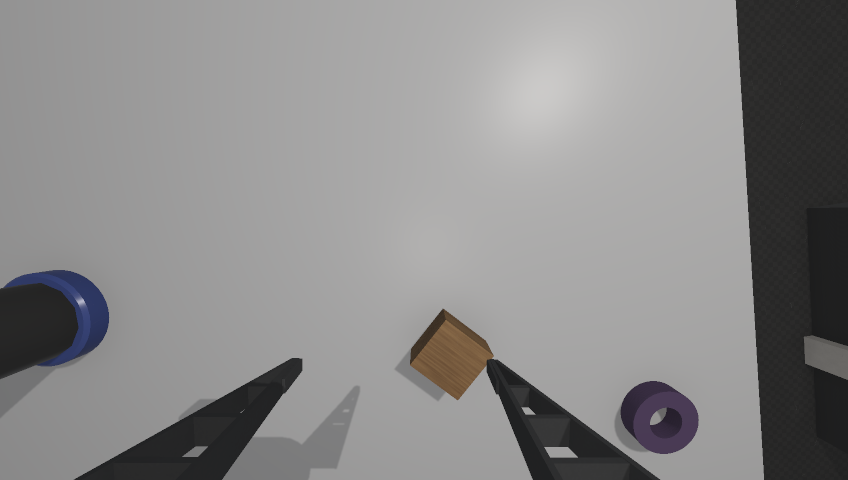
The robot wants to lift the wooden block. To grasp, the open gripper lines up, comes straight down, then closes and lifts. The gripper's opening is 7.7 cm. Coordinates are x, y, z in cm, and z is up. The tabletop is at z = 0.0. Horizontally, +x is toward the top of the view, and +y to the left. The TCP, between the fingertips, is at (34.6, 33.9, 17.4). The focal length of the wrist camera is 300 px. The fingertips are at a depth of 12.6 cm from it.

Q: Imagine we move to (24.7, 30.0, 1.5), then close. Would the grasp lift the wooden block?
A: No
